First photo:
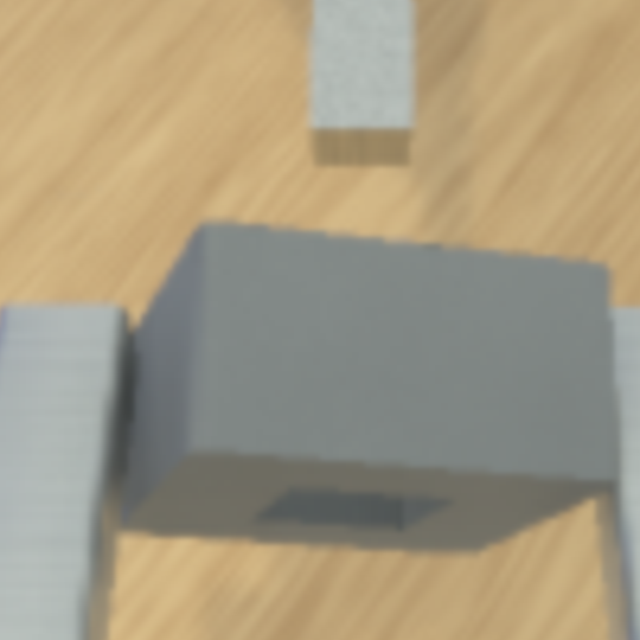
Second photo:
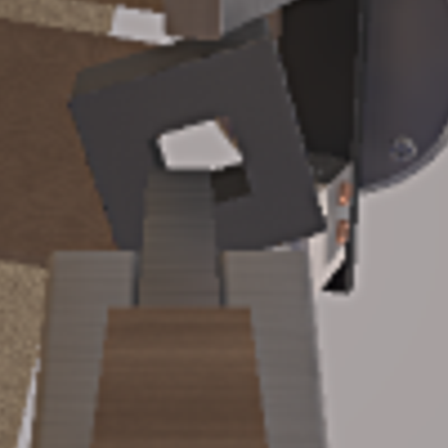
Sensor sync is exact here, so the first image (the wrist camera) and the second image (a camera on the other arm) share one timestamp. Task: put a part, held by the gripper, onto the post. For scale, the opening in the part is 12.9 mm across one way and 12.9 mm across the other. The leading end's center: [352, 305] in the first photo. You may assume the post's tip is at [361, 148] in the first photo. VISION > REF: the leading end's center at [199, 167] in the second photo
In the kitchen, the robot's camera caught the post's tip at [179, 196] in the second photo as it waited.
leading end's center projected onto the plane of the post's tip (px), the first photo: [353, 133]

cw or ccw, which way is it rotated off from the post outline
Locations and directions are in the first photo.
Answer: cw

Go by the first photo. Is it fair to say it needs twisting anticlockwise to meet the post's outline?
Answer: Yes
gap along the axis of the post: 15.2 mm

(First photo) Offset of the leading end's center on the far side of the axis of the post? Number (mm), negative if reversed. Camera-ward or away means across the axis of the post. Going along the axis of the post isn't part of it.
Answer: -3.1

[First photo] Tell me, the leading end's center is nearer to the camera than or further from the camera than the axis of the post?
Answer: nearer
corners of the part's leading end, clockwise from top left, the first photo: [200, 216], [617, 262], [468, 373], [123, 342]

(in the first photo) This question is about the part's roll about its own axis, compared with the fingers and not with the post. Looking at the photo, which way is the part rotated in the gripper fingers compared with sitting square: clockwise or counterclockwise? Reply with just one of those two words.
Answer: clockwise

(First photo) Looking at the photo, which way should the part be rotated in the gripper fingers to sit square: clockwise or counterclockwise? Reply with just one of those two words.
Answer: counterclockwise

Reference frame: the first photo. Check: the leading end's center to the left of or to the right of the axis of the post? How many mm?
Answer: 0.7 mm left
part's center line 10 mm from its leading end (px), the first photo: [351, 425]
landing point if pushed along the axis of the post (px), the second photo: [201, 200]
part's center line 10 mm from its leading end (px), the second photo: [198, 147]
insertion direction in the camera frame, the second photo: [0.00, 0.35, -0.94]
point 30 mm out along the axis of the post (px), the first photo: [359, 493]
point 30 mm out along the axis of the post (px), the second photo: [179, 134]
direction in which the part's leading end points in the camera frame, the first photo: [0.01, -0.94, 0.34]
